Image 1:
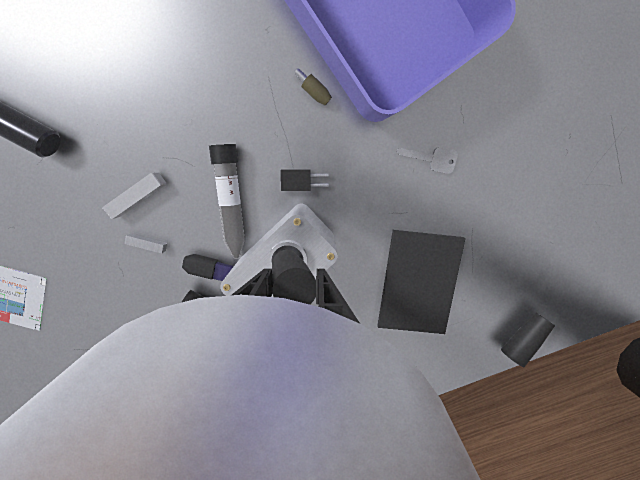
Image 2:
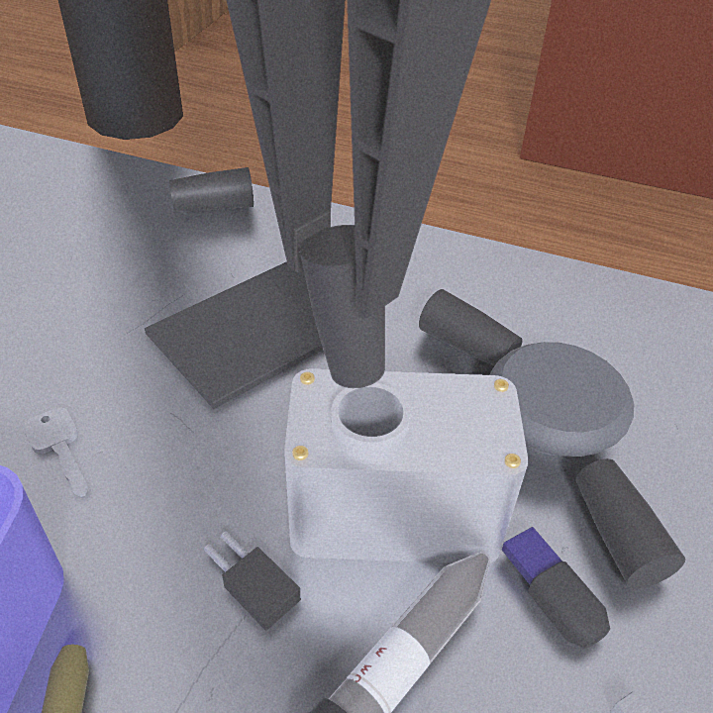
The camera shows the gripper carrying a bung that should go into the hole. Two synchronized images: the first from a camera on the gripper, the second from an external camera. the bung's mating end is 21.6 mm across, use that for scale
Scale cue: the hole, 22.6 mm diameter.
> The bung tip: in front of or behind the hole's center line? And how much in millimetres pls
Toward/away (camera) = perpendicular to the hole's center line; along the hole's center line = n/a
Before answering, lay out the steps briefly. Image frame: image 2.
Image 2: tip at [357, 370], hole at [370, 411]
Image 1: tip at [286, 263], hole at [287, 261]
Let g be the gap along the axis, d the offset away from image 2's camera, and s the offset to the right in image 2
s ≈ -5.0 mm
In image 2 it looks 12.6 mm out along the axis: 0.65 g + 0.76 d + 0.01 s = 12.6
In image 1 it looks -0.4 mm across the axis (right is positive): 0.86 d - 0.51 s = -0.4
Solving: g = 23.5 mm, d = -3.4 mm
So: In front, 3.4 mm

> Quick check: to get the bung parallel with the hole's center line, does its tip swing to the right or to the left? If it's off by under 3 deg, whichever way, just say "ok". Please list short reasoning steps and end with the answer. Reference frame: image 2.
Tip at [357, 370]
30 mm back along its center line: [346, 291]
If it were straight, that would be at [360, 299]
The difference has a component of 15.0 px to the left
At about 3.41 px/mm, that's 15.0 / 3.41 = 4.4 mm
Its rear end leans asin(4.4 / 30) = 8° that way, so its tip points to the right
So: Left

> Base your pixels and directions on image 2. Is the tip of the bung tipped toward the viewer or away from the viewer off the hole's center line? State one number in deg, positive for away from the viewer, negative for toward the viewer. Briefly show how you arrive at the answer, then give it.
Tip at [357, 370]
30 mm back along its center line: [346, 291]
If it were straight, that would be at [360, 299]
The difference has a component of 8.1 px away from the viewer
At about 2.23 px/mm, that's 8.1 / 2.23 = 3.6 mm
Its rear end leans asin(3.6 / 30) = 7° that way, so its tip points toward the viewer
So: -7
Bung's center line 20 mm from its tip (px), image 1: [289, 273]
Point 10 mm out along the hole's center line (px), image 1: [286, 265]
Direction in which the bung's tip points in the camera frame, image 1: [-0.19, -0.23, 0.96]
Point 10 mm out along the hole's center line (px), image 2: [371, 391]
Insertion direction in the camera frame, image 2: [-0.02, 0.70, 0.71]
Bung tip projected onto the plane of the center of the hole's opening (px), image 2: [355, 417]
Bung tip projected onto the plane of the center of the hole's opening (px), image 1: [289, 252]
